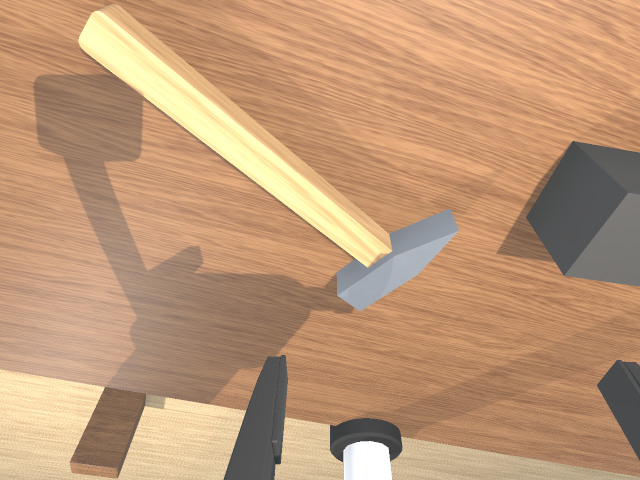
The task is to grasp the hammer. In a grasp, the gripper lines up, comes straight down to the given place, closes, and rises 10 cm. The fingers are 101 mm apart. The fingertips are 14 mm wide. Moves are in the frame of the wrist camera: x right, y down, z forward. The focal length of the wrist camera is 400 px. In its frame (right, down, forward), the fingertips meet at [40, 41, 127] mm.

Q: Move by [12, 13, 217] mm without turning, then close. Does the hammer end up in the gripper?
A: No

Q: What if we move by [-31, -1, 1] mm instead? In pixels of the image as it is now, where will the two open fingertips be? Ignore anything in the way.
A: [192, 362] and [507, 366]

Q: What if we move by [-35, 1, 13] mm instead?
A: [190, 359] and [478, 363]

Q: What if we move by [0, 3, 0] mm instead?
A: [287, 378] and [605, 383]

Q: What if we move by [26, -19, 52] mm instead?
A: [354, 288] and [580, 291]

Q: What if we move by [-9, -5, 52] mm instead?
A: [277, 318] and [502, 322]

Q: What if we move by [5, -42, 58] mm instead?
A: [307, 238] and [526, 240]

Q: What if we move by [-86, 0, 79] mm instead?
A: [133, 319] and [329, 321]
